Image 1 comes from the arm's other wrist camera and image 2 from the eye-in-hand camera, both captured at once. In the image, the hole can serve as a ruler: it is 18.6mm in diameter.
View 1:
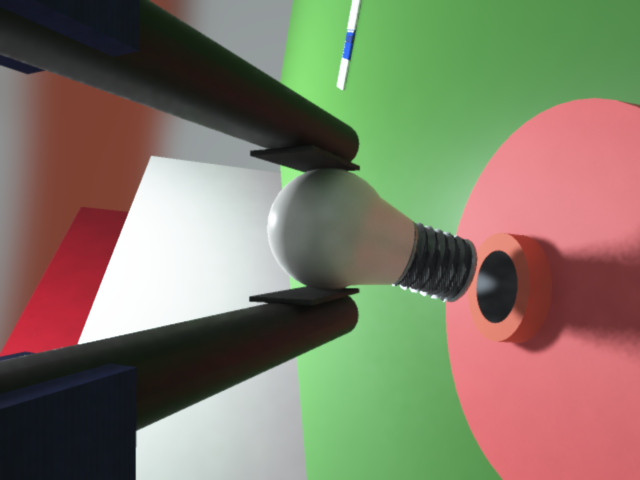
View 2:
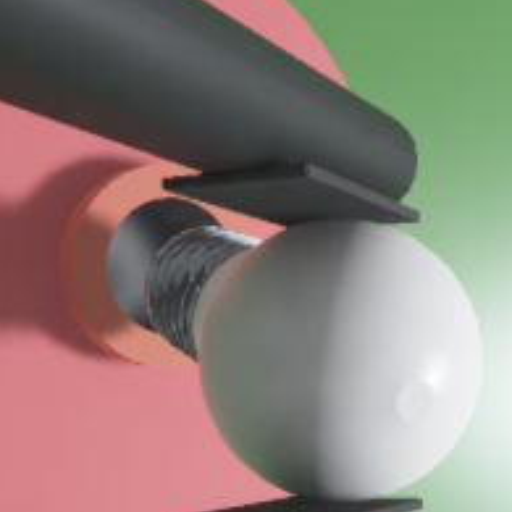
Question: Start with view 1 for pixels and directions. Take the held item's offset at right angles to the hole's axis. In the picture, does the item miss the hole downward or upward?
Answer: It misses upward in the picture.
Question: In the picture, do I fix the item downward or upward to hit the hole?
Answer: Fix it downward in the picture.
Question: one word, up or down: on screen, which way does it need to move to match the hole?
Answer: down
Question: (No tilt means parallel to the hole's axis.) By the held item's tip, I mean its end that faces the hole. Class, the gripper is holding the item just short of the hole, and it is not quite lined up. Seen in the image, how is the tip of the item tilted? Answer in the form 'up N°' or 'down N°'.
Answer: down 11°
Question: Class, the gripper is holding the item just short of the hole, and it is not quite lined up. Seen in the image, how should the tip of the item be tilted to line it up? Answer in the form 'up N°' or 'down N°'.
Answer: up 11°
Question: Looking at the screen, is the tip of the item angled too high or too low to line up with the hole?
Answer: Too low
